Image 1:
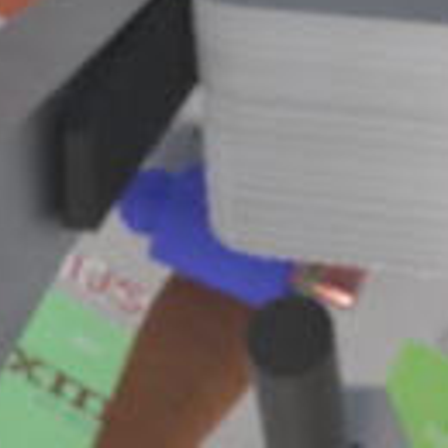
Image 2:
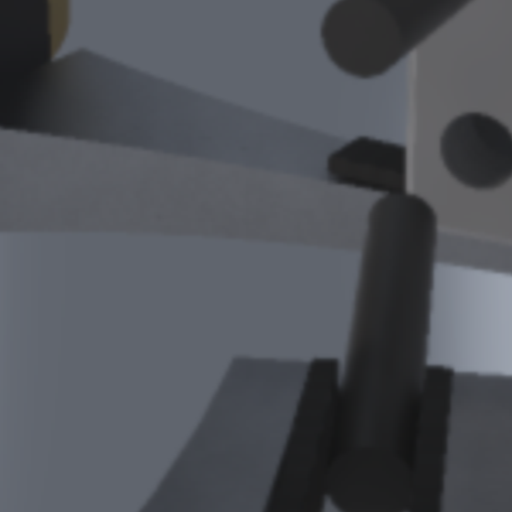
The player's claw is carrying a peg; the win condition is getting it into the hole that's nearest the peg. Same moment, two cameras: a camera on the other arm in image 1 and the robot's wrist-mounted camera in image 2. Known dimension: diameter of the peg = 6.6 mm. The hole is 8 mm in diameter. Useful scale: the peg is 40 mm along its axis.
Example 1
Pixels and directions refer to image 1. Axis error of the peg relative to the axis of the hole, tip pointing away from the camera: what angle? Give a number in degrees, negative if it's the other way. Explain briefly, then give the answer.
Tip at [290, 334]
10 mm back along its center line: [300, 399]
If it were straight, that would be at [296, 436]
The difference has a component of 31.8 px away from the camera
At about 10.21 px/mm, that's 31.8 / 10.21 = 3.1 mm
Its rear end leans asin(3.1 / 10) = 18° that way, so its tip points toward the camera
Answer: -18
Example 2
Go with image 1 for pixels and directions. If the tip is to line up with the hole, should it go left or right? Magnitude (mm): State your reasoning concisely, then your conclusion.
Tip at [290, 334], hole at [358, 200]
Gap along the axis ≈ 9.5 mm
Pushed straight in, it lands at [283, 232]
Its miss has a component of 76.0 px left
Scale that way ≈ 13.77 px/mm
Offset = 76.0 / 13.77 = 5.5 mm
Answer: right, 5.5 mm
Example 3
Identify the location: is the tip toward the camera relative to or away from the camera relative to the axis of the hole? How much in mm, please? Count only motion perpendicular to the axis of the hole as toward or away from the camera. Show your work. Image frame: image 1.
Image 1: tip at [290, 334], hole at [358, 200]
Image 2: tip at [402, 223], hole at [478, 151]
Let g be the gap along the axis, d the offset away from image 1's camera, and s the offset to the right in image 1
s ≈ -5.5 mm
In image 1 it looks 9.1 mm out along the axis: 0.77 g - 0.64 d - 0.02 s = 9.1
In image 2 it looks -0.6 mm across the axis (right is positive): 0.94 d - 0.33 s = -0.6
Solving: g = 9.5 mm, d = -2.6 mm
Answer: toward, 2.6 mm
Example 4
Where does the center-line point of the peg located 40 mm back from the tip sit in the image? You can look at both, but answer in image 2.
[371, 484]
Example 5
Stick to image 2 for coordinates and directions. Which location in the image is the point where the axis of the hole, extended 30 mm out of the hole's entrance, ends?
[359, 278]
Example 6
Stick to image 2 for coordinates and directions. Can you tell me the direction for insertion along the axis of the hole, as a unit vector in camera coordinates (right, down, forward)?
[0.44, -0.30, 0.84]
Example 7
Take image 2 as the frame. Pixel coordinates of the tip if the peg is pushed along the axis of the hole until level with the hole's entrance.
[437, 187]
